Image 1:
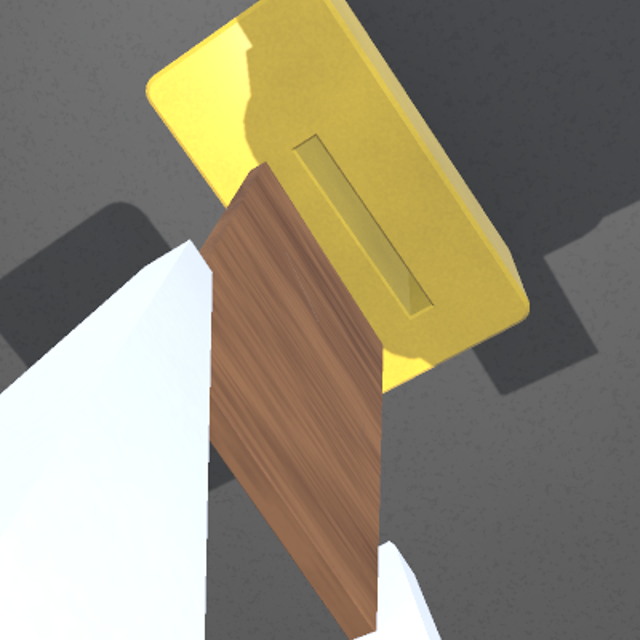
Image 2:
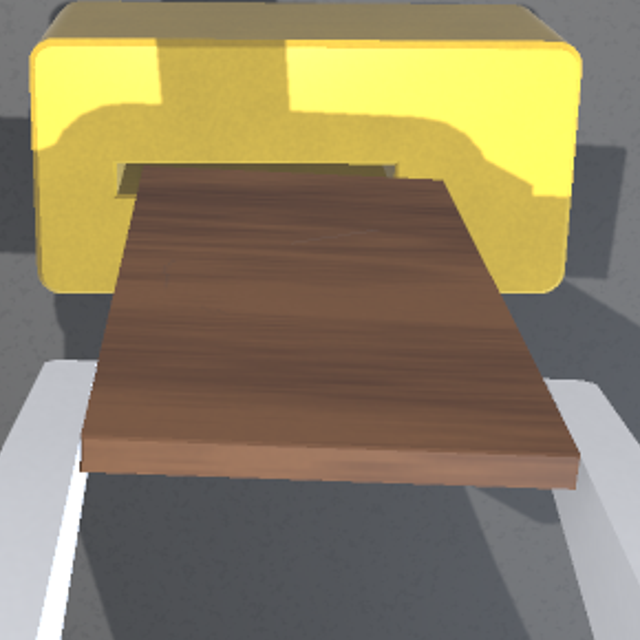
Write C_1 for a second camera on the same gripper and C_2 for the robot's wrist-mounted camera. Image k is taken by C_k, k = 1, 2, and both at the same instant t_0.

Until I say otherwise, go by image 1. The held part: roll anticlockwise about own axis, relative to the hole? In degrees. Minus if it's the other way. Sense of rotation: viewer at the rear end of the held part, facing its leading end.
-3
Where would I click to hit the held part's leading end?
(318, 259)
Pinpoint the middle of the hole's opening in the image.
(364, 229)
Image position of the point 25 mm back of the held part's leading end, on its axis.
(301, 329)
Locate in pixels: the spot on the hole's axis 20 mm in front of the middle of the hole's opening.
(360, 272)
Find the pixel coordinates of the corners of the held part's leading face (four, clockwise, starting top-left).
(250, 170), (266, 160), (383, 344), (367, 352)
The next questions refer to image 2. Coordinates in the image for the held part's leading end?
(293, 183)
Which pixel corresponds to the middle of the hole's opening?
(256, 180)
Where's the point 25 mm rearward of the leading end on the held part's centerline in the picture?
(305, 270)
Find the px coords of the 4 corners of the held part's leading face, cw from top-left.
(143, 165), (442, 179), (440, 202), (142, 188)
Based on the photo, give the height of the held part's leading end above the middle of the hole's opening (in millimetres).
16.1
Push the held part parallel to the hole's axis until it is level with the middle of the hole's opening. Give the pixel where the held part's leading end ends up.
(287, 142)
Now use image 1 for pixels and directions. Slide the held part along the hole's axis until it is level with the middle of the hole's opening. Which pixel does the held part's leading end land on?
(326, 225)
